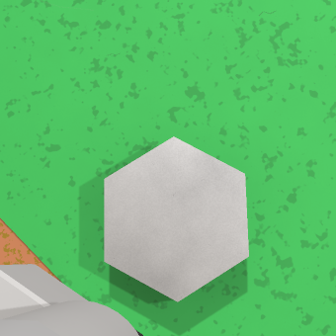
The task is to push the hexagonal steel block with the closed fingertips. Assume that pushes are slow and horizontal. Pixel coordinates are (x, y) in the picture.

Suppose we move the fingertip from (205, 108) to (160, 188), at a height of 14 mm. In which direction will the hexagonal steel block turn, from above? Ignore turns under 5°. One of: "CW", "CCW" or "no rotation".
CCW
